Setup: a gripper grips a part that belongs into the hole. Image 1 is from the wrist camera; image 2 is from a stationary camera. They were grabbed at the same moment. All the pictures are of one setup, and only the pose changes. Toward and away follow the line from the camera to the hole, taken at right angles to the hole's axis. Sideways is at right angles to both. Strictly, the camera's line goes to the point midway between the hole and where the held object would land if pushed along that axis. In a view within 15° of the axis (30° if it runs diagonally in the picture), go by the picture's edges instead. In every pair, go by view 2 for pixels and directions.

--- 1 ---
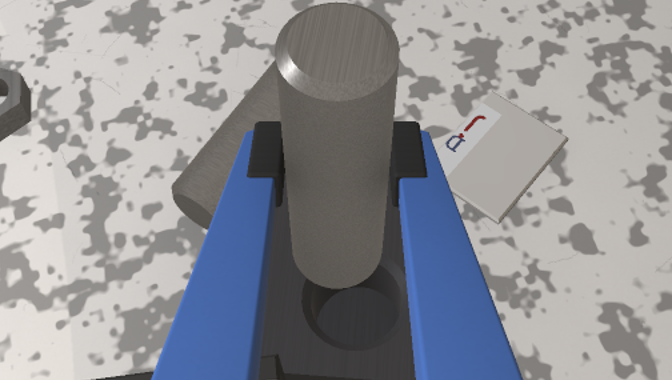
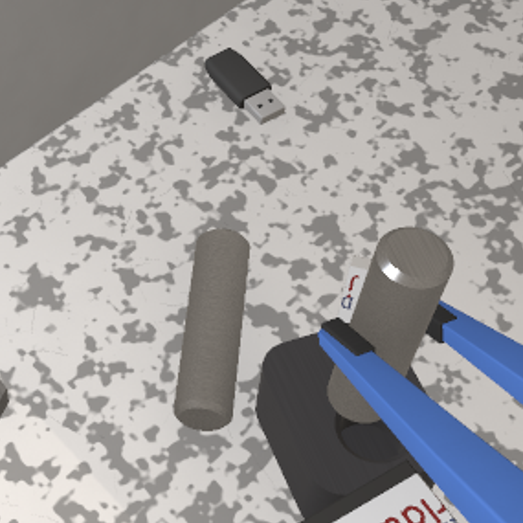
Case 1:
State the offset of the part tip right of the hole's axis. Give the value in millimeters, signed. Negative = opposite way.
-7.4
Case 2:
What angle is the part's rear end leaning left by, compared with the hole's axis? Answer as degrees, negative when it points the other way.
-2
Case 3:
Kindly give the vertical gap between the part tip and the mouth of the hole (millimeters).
10.8

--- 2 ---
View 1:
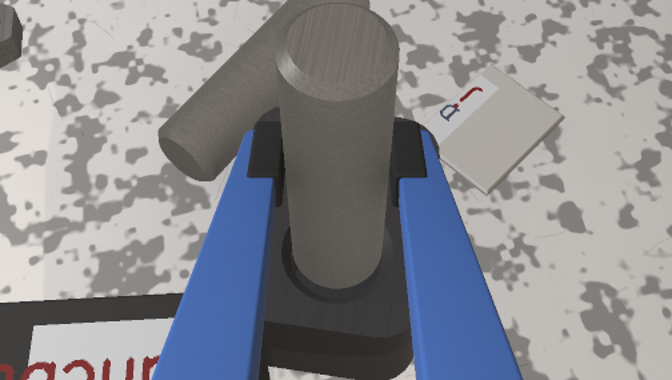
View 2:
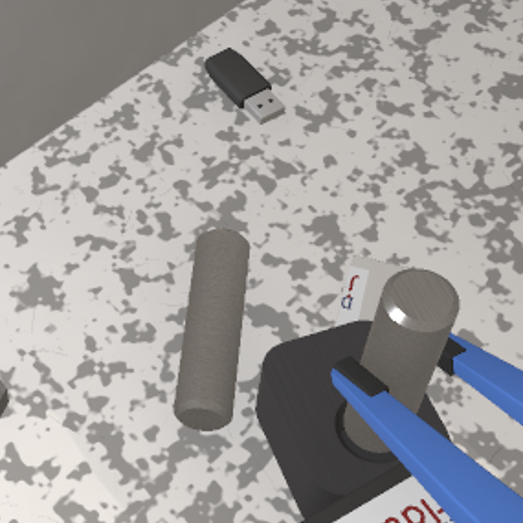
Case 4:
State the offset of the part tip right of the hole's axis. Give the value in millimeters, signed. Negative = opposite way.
0.0
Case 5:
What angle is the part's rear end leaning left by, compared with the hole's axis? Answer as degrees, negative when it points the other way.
0
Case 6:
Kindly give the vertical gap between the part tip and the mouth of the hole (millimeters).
0.1

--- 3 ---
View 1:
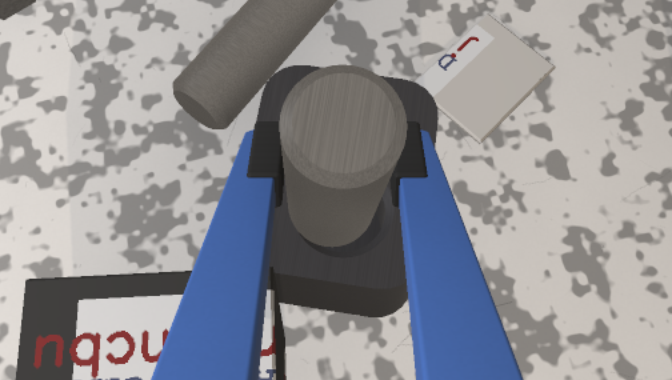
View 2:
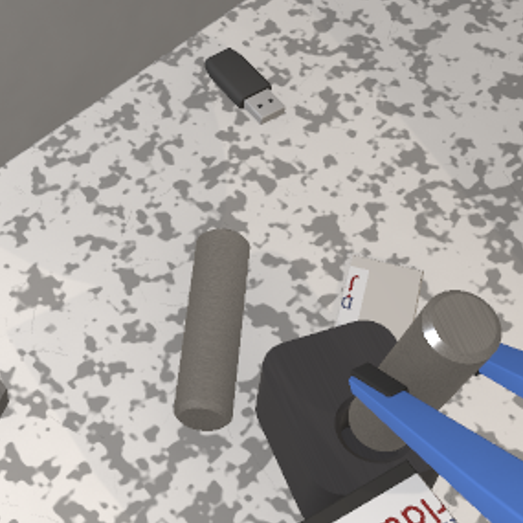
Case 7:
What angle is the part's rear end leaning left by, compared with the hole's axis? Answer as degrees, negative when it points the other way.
-8
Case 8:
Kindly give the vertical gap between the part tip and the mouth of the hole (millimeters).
11.7
